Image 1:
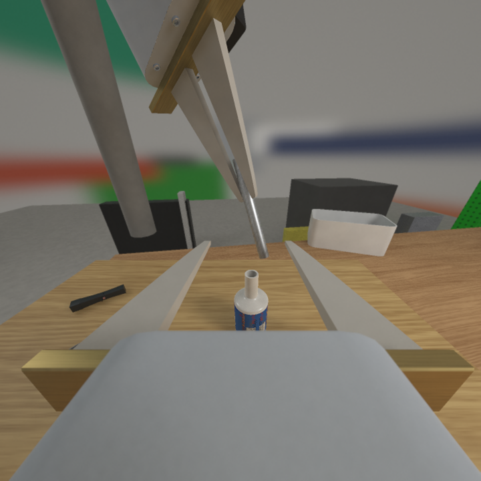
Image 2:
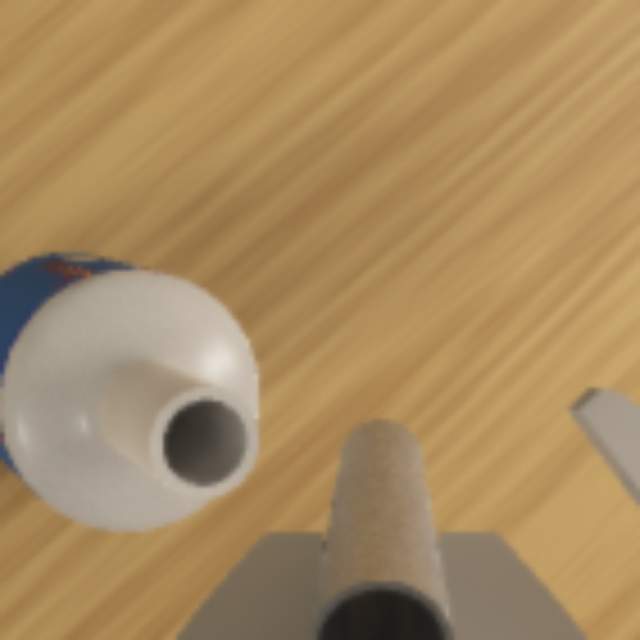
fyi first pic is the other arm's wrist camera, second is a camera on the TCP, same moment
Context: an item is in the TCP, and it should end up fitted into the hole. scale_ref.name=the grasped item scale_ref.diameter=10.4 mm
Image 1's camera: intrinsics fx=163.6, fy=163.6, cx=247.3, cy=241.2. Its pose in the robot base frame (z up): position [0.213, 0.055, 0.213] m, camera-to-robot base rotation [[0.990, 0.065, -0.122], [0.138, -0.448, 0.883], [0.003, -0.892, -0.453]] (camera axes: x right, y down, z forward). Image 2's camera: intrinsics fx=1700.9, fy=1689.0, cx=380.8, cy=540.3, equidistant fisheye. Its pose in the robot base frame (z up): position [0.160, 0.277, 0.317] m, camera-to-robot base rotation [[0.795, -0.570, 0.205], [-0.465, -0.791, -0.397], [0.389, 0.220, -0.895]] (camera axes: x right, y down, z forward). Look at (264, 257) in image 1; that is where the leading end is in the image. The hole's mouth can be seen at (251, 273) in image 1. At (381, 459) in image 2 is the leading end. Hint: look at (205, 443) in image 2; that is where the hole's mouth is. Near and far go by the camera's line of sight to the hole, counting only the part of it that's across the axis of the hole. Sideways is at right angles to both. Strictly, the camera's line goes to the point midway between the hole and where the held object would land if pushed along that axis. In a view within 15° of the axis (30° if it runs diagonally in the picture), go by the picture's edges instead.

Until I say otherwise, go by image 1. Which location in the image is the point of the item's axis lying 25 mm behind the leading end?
(258, 233)
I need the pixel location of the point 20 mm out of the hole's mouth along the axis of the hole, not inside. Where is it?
(251, 259)
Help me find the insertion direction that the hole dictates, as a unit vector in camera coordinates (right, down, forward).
[0.00, 0.89, 0.45]
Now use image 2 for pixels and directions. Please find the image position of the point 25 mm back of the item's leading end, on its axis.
(381, 490)
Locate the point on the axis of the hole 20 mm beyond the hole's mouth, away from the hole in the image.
(250, 468)
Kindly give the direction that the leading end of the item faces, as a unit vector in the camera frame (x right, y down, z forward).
[0.00, -0.19, 0.98]
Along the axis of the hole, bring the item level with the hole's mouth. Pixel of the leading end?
(304, 425)
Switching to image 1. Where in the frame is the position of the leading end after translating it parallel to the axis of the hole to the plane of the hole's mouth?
(263, 278)
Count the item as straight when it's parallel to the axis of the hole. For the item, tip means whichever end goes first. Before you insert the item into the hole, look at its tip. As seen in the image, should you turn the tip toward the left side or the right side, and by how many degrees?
The left side, 17 degrees
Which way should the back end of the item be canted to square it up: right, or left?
It should be canted right.
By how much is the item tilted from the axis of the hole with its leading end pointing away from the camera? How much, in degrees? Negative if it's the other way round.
-16
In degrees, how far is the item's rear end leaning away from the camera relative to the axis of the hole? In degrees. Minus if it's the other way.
16
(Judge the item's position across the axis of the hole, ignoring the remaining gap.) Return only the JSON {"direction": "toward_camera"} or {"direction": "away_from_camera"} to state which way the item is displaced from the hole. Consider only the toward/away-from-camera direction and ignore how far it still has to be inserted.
{"direction": "toward_camera"}
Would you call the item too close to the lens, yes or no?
Yes
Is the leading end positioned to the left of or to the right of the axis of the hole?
Right
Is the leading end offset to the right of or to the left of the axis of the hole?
Right
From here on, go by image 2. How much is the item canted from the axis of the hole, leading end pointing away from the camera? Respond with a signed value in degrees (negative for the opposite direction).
22
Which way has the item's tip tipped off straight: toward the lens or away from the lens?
Away from the lens, by 22°.
